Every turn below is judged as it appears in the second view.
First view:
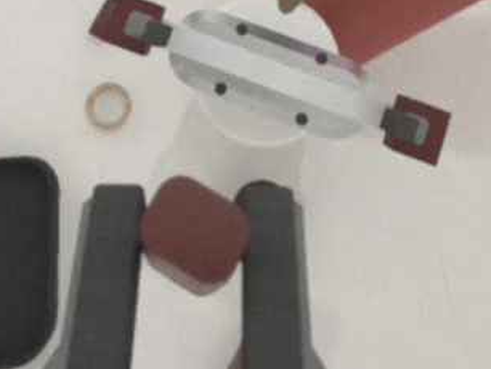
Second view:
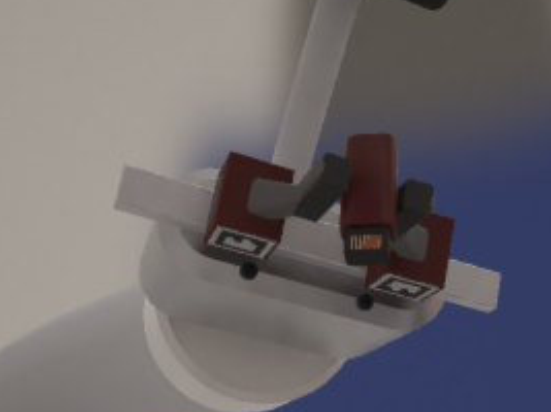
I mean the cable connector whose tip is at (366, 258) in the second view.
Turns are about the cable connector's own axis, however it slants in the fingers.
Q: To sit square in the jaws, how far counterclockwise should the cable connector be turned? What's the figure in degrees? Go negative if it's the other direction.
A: -28
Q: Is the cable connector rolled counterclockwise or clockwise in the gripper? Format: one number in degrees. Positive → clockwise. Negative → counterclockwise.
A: -28
